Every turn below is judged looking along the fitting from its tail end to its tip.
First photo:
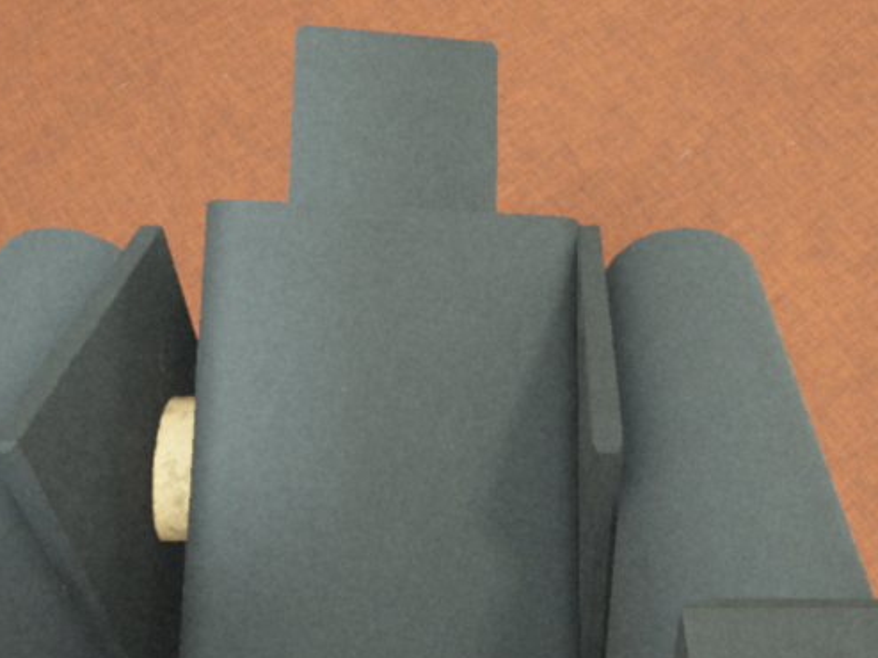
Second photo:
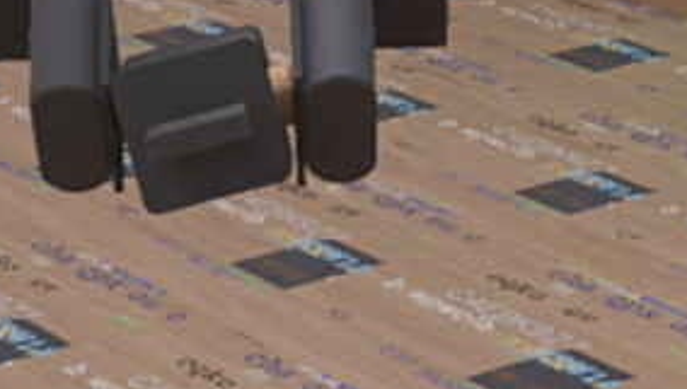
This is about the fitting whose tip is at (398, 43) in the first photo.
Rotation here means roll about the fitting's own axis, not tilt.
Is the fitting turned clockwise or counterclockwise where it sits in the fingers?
Clockwise
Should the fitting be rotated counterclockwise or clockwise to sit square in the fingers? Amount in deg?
13 deg counterclockwise
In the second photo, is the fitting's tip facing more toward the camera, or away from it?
Toward
